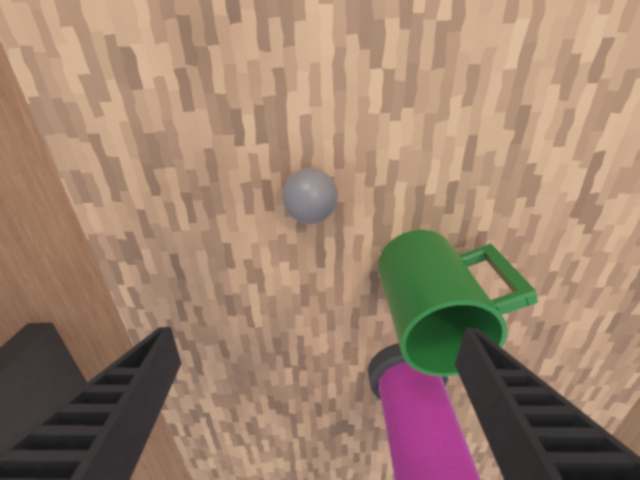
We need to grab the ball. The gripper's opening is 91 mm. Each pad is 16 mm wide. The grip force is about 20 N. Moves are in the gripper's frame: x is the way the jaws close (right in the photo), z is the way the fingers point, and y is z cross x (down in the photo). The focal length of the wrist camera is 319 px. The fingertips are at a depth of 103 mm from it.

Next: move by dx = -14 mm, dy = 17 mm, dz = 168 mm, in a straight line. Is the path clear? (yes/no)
yes

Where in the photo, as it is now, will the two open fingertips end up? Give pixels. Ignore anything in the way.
(245, 199) and (357, 200)
